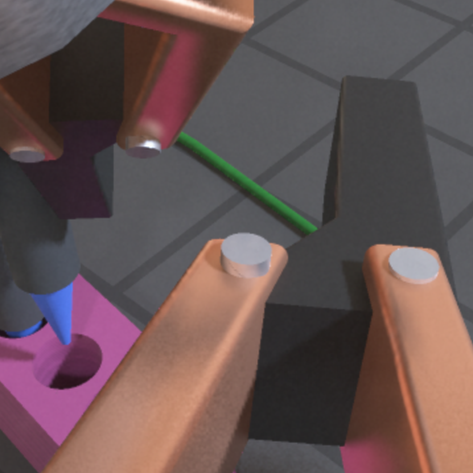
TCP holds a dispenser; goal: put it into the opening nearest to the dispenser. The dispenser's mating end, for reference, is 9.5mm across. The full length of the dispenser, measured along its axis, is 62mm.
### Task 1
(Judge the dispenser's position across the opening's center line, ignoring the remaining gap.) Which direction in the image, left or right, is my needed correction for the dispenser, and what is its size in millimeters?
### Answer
Left, 0.7 mm

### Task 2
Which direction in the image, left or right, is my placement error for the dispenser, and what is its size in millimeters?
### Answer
Right, 0.7 mm

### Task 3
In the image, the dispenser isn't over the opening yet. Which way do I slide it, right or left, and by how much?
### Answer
Left, 0.7 mm

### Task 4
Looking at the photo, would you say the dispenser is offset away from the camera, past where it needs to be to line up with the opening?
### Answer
No

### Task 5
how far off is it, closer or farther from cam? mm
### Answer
closer, 1.3 mm

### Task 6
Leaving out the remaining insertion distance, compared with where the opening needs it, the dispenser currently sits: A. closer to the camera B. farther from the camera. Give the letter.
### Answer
A
